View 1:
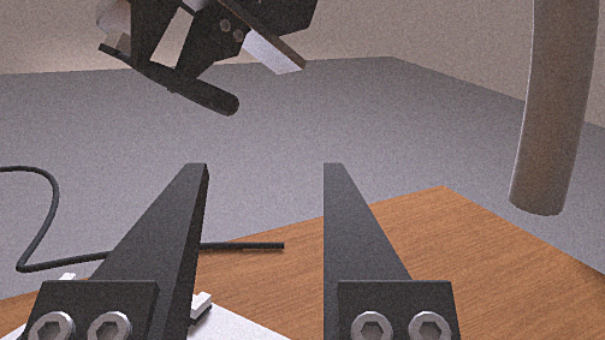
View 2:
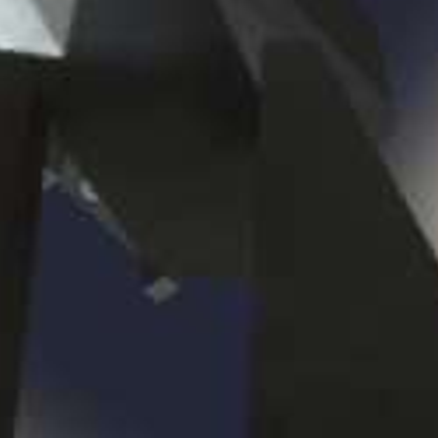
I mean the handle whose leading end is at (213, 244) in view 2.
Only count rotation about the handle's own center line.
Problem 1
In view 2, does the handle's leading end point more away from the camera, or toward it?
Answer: Away
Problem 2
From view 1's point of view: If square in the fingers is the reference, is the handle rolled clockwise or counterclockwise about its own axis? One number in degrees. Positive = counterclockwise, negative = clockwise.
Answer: 8
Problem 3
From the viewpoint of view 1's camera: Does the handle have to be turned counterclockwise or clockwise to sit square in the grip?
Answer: Clockwise
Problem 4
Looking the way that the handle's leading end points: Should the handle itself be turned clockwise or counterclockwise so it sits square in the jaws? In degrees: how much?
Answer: 8° counterclockwise
